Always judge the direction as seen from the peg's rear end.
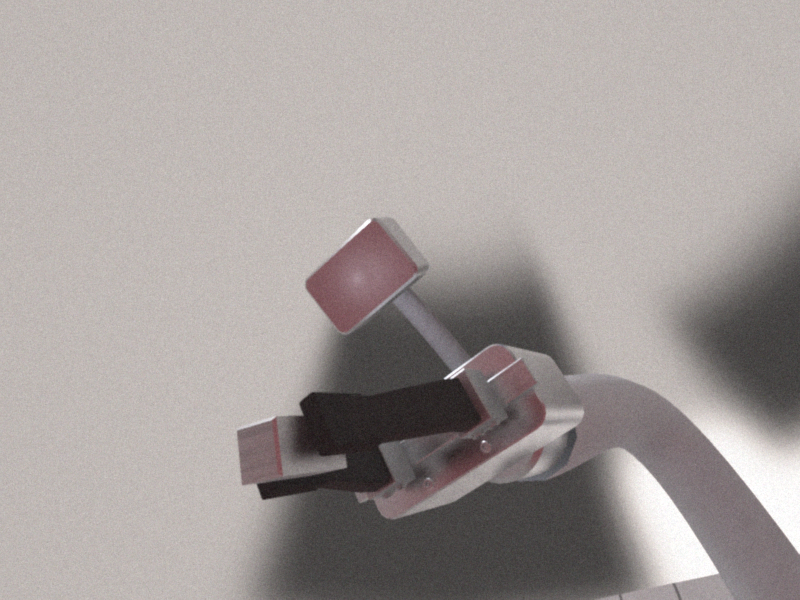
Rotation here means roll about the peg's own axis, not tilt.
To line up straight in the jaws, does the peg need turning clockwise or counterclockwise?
clockwise
